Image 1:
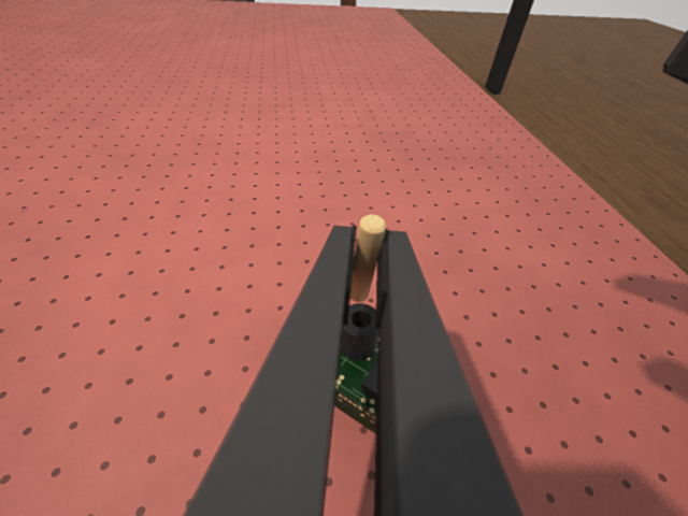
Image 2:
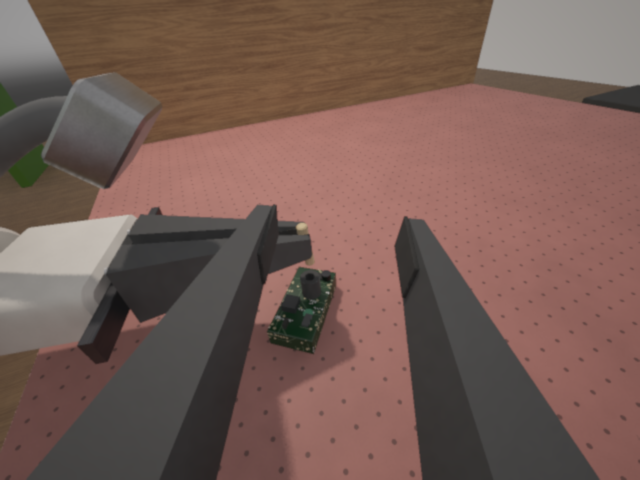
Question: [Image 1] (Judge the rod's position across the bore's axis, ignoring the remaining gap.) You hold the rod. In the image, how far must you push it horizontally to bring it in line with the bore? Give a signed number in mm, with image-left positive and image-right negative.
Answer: -2 mm
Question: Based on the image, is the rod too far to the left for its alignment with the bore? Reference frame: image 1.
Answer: Yes
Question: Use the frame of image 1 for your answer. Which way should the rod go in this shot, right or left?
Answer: It should go right.
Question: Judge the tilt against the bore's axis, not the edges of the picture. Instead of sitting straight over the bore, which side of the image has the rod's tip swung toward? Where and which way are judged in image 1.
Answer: Left
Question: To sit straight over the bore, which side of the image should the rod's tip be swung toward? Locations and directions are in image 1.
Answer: Right
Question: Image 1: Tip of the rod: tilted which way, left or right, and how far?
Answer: 2.5° to the left
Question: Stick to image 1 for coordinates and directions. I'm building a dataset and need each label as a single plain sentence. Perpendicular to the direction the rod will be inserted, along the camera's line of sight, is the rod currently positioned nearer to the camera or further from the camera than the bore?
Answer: It is positioned further from the camera.
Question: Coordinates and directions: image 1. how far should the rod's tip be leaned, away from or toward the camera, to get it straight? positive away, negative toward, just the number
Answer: -4.8°
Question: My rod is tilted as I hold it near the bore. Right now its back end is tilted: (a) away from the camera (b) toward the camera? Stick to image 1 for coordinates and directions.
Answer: b
